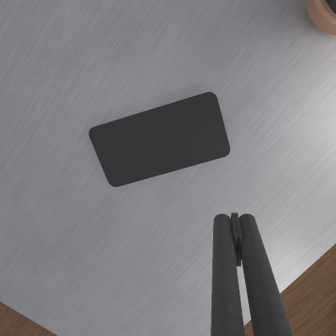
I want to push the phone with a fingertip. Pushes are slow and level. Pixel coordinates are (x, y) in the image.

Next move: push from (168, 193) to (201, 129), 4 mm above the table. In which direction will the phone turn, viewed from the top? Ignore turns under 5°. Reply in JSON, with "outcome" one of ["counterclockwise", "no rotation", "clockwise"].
{"outcome": "counterclockwise"}
